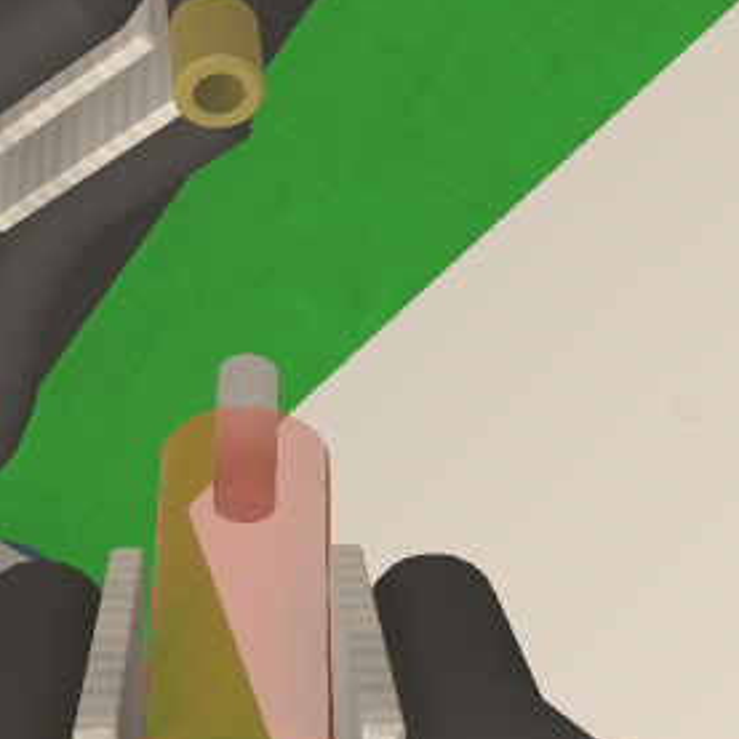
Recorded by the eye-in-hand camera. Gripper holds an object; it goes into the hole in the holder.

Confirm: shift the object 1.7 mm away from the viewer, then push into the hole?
Not yet. Tilt the object's rear end 5° to the right, pivoting on its tip. Then make that move, and guide it straight in.
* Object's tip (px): (248,373)
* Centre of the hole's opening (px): (219,95)
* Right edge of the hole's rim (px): (245,92)
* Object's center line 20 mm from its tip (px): (240,656)
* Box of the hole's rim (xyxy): [193, 75, 245, 115]
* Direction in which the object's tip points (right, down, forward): [0.02, -0.69, 0.72]
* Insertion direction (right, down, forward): [-0.08, -0.69, 0.72]
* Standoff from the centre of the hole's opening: 28.6 mm
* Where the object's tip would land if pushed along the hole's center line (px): (218,77)
